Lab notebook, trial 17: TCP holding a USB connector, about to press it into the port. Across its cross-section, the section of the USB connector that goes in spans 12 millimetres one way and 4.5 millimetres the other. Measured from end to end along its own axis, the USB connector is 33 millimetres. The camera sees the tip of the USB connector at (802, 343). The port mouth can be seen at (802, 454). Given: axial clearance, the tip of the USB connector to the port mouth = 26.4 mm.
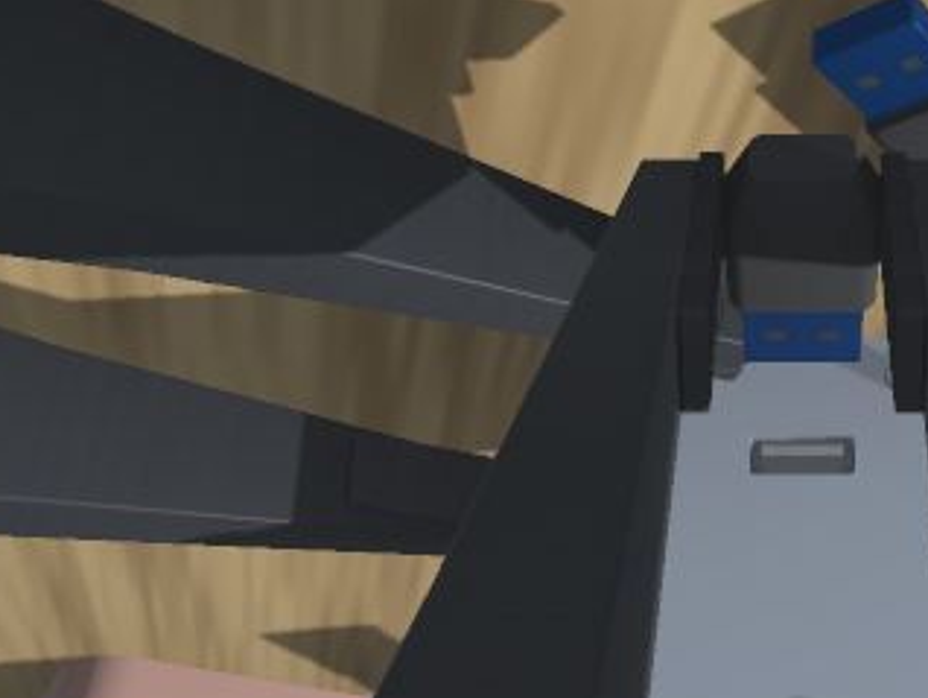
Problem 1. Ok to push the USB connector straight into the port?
Yes. It's lined up and straight, so slide it straight in.
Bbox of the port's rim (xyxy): [749, 436, 855, 474]
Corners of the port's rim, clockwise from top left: (750, 436), (854, 436), (855, 474), (749, 474)
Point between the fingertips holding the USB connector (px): (802, 195)
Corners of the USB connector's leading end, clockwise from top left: (745, 324), (859, 324), (860, 363), (744, 363)
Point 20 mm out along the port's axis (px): (802, 372)
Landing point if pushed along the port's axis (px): (802, 455)
